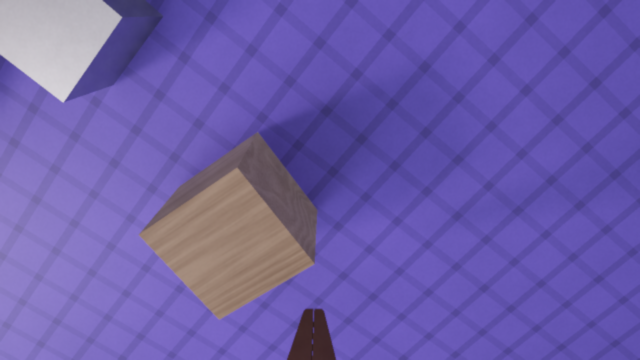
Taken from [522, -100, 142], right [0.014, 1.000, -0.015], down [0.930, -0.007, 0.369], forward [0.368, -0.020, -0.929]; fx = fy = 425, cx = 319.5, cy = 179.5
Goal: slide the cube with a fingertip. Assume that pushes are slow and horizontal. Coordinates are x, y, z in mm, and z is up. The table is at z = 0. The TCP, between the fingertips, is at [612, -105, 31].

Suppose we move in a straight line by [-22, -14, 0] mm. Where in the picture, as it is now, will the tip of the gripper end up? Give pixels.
[265, 253]

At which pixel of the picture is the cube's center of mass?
[239, 220]

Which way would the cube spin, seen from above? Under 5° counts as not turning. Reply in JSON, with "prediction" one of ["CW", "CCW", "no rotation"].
{"prediction": "CCW"}
